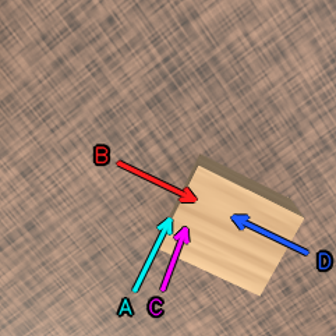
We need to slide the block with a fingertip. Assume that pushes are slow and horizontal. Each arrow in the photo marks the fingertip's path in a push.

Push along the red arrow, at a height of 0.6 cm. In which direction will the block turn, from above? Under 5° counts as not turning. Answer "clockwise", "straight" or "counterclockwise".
straight
